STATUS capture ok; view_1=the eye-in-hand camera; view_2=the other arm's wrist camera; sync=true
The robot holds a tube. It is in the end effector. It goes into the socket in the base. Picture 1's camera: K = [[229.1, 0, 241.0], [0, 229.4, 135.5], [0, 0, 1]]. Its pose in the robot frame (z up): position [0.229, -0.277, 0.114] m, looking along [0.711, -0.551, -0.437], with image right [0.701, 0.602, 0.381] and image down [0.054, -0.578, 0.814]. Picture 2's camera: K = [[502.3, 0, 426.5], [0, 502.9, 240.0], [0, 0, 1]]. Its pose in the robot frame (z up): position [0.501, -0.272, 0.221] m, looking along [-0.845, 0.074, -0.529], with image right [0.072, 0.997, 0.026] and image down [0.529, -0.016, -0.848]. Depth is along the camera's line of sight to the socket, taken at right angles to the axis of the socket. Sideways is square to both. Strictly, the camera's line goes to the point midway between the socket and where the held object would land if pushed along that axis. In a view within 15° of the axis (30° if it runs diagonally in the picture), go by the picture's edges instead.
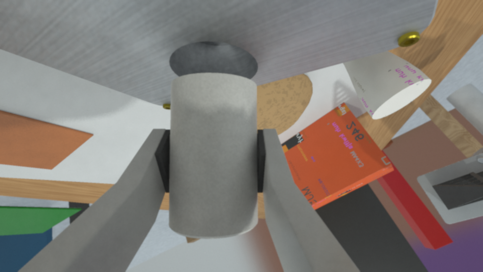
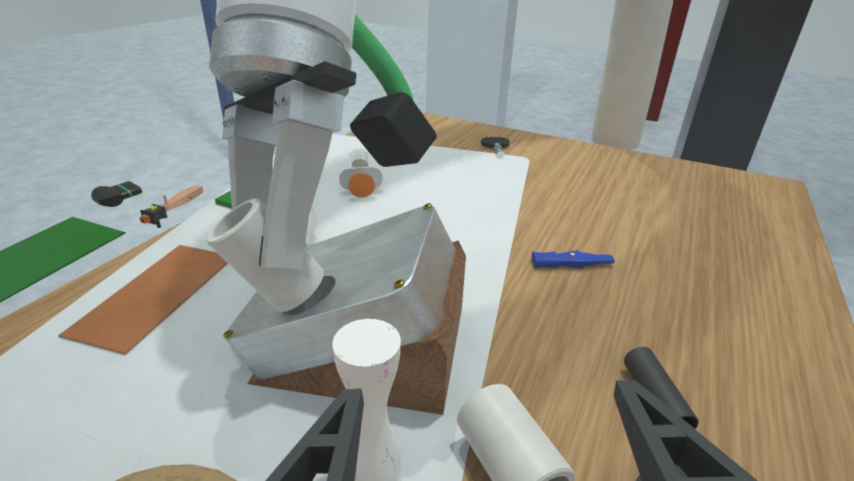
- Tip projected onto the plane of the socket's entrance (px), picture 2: [305, 297]
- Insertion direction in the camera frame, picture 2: [0.42, 0.81, 0.41]
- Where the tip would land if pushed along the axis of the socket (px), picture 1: [215, 71]
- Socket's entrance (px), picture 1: [214, 68]
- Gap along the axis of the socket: 6.5 mm
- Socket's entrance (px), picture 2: [308, 294]

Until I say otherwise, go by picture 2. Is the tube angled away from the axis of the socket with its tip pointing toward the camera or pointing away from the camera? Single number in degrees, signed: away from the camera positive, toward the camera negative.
3

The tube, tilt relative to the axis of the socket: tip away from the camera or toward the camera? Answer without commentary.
Away
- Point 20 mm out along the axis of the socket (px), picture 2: [289, 265]
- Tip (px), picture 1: [214, 87]
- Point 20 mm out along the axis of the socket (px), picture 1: [213, 119]
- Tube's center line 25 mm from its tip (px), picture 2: [267, 256]
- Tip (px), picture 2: [299, 288]
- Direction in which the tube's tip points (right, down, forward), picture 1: [0.00, -1.00, 0.07]
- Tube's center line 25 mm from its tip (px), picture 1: [214, 152]

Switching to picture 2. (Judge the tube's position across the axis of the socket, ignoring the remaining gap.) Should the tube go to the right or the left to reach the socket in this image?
The right

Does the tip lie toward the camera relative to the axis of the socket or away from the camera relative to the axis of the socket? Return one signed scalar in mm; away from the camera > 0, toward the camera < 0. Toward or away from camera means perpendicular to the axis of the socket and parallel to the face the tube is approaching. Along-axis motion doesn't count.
-0.7

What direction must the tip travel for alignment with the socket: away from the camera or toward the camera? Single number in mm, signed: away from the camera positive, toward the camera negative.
0.7
